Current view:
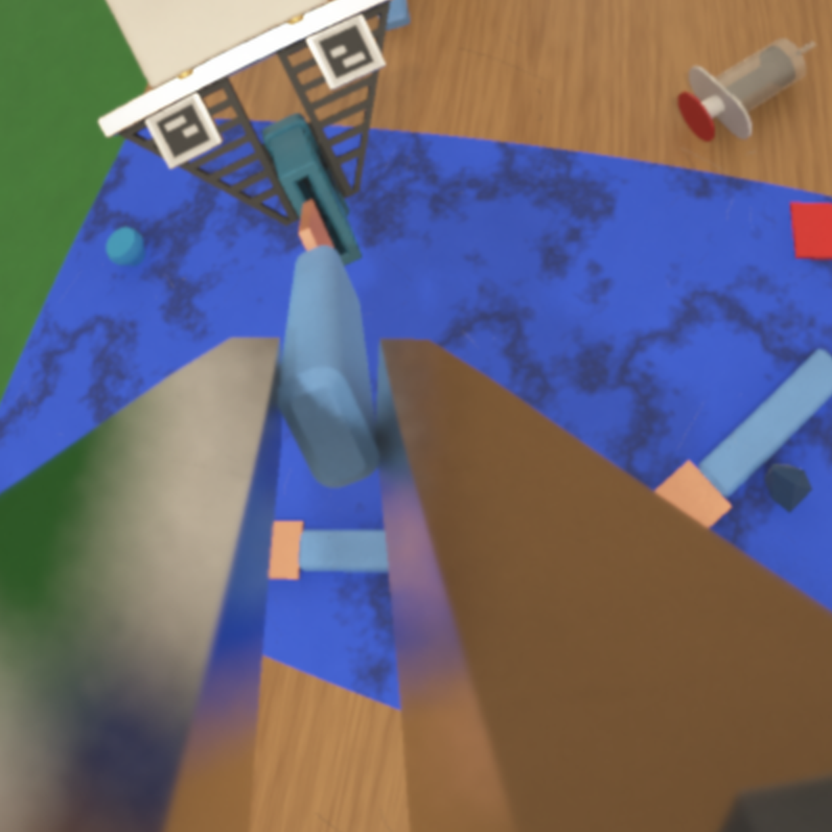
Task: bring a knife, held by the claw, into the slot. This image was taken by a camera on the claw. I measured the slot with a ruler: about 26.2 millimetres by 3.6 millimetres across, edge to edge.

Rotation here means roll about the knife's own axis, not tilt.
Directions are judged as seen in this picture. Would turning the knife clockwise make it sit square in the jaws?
yes
